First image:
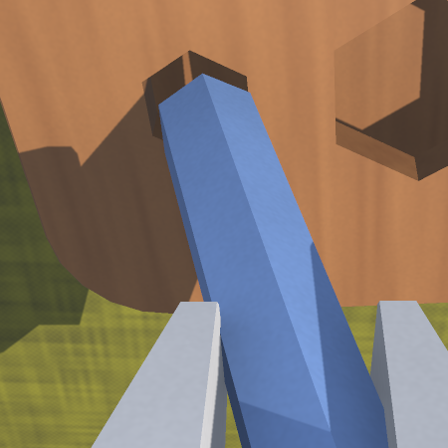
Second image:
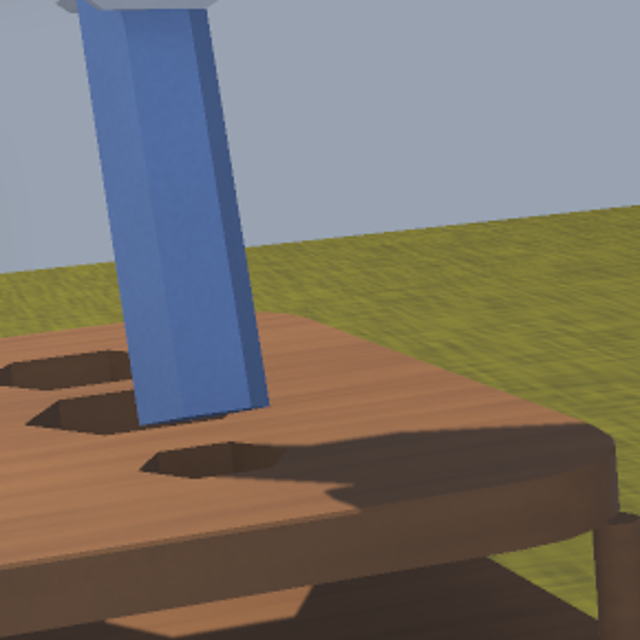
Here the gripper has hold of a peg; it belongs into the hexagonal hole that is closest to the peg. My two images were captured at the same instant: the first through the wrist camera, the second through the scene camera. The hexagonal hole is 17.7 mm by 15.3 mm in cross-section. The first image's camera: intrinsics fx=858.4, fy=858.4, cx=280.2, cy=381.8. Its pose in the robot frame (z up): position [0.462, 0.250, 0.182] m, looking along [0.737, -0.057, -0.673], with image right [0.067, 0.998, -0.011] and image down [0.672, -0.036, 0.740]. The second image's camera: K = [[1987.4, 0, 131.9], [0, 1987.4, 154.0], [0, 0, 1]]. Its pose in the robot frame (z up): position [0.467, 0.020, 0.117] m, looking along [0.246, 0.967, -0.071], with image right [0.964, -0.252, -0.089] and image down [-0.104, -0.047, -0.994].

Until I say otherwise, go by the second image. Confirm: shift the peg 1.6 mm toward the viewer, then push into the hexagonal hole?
No. Tilt the peg's back end 4 degrees to the right and 13 degrees toward the viewer, pivoting on its tip. Roll it 3 degrees anticlockwise, as seen from its back end. Then make that move, and guide it straight in.
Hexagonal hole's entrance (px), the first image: (198, 106)
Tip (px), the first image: (206, 123)
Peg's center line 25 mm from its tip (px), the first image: (240, 223)
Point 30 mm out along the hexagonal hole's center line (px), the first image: (179, 232)
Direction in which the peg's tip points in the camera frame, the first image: [-0.23, -0.71, 0.67]
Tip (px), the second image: (205, 415)
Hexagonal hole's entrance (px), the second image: (213, 459)
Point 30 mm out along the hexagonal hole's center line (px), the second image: (190, 193)
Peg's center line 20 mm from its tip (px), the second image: (178, 241)
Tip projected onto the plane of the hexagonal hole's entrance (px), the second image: (208, 456)
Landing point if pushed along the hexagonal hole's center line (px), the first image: (209, 106)

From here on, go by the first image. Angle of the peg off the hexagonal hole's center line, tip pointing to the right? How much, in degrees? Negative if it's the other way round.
-13

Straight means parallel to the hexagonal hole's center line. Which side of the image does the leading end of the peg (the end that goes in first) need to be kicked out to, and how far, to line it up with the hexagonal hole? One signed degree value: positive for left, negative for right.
-13°
